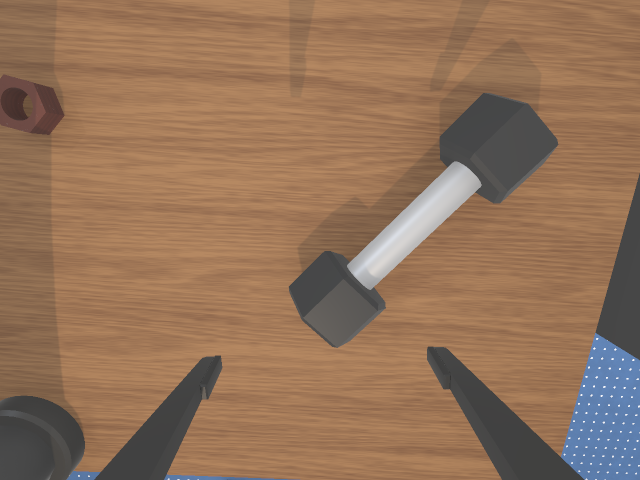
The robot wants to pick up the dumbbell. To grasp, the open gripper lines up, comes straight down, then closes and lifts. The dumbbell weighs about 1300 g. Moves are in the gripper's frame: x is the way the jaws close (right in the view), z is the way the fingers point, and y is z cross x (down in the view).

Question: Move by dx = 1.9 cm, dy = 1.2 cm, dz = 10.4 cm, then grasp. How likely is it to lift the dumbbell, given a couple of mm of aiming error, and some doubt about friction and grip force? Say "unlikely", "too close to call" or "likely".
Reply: too close to call

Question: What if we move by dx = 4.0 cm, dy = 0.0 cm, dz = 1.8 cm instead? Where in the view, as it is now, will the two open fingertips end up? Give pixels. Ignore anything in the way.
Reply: [323, 333] and [504, 326]

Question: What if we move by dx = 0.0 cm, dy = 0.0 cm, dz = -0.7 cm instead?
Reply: [216, 372] and [432, 363]

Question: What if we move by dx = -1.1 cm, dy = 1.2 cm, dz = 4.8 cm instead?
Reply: [228, 330] and [376, 324]
